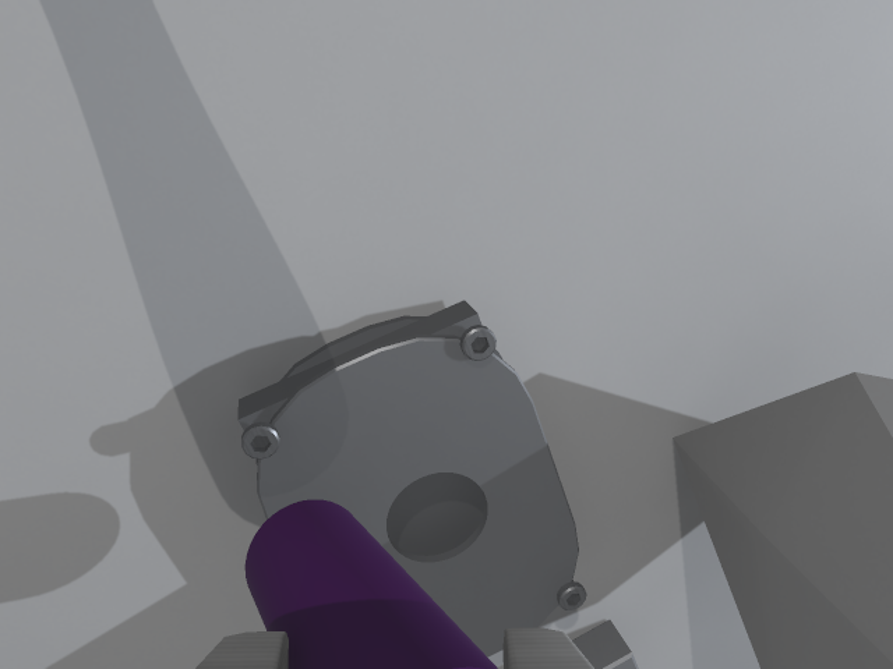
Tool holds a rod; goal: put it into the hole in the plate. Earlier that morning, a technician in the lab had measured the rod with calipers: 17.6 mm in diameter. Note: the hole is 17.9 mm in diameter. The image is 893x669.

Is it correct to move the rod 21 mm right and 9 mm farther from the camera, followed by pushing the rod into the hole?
Not yet. Swing the rod's tail end 13° left and 11° farther from the camera, pivoting on its tip. Then make that move, and guide it straight in.
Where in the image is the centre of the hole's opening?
x=438, y=518
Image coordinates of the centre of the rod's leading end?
x=307, y=558
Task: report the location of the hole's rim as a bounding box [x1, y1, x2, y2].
[386, 472, 487, 562]
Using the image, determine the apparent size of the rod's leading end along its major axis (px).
129
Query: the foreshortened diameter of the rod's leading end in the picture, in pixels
108
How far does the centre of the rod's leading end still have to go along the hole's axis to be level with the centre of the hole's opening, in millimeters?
11 mm
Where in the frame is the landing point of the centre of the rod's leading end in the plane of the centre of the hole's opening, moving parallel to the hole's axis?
x=301, y=514
